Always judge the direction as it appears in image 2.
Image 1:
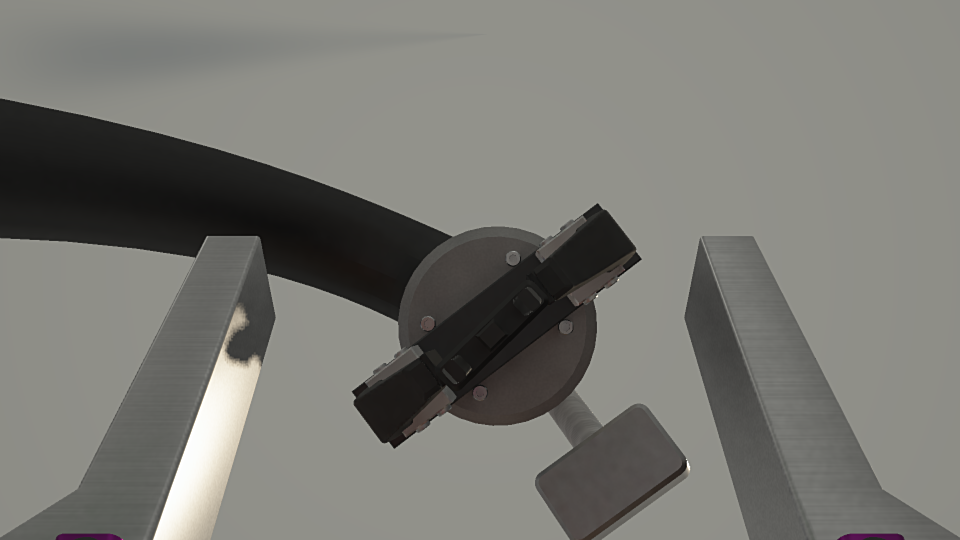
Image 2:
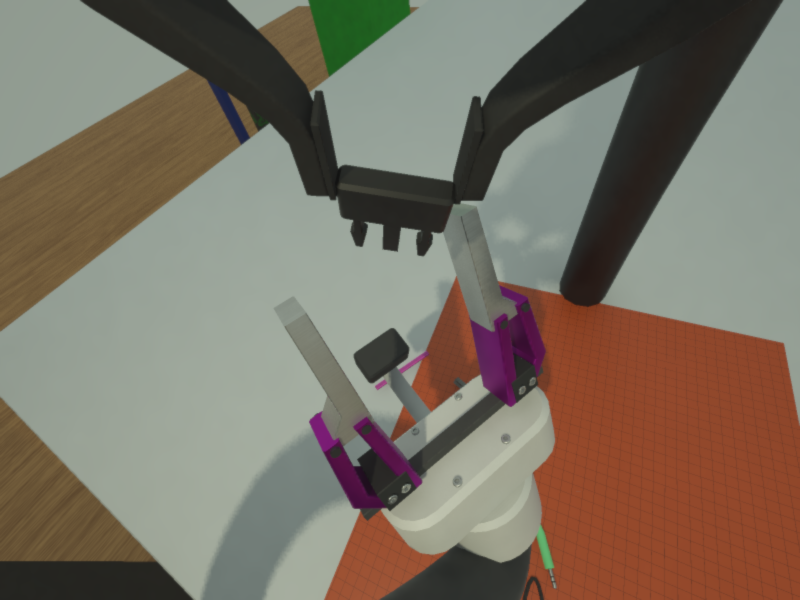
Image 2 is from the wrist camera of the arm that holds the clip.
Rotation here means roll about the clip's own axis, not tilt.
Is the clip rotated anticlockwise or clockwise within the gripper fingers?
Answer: clockwise

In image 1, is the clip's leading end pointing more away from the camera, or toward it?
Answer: toward

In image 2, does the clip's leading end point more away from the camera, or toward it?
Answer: away
